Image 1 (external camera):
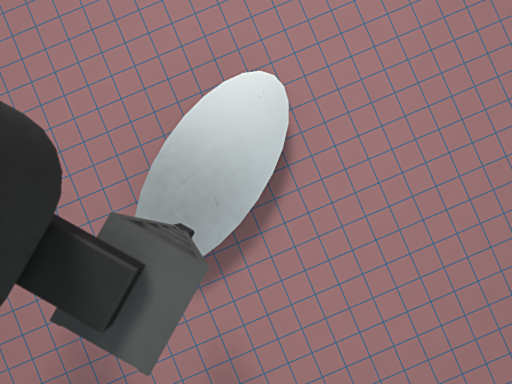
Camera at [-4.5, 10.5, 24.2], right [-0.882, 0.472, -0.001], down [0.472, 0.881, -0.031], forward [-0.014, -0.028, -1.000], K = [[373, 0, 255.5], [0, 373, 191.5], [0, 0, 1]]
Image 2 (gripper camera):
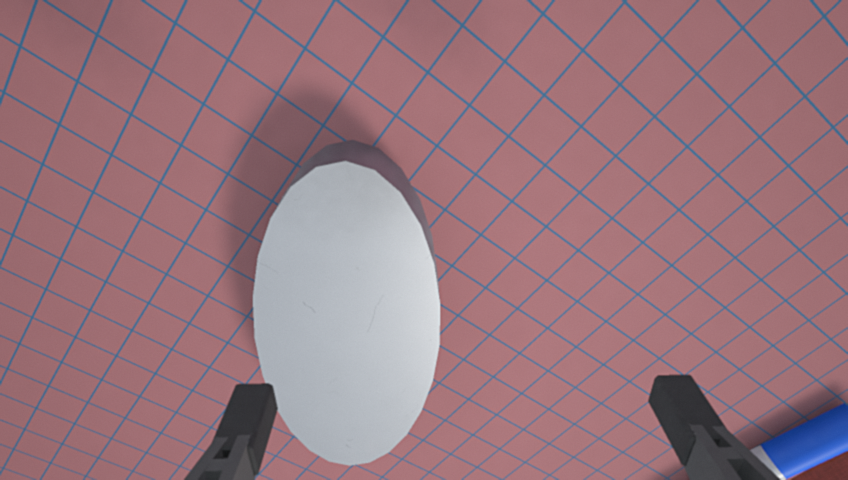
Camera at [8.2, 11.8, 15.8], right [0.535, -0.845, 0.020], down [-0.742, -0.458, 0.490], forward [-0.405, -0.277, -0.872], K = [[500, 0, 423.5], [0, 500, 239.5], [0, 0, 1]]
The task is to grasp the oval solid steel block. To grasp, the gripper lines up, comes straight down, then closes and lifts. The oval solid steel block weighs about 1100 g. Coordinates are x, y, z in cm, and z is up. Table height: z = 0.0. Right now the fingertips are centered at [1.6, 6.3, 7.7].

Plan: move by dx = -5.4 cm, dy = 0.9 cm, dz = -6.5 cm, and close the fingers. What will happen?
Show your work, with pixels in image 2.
Open fingertips: [235, 344] and [459, 339]
Their height above the table: 1.1 cm
Way in: clear.
The fingers overlap it by 0.9 cm from their tips.
Width at the pads: 6.5 cm
Once gripped, the pads press on it about 5° from head-on.
Weight: about 1100 g
Center of mass: [350, 323], 0.8 cm horizontally from the middle of where it's gripped
The pads can hold that.
Answer: It's held firmly, and lifts cleanly.
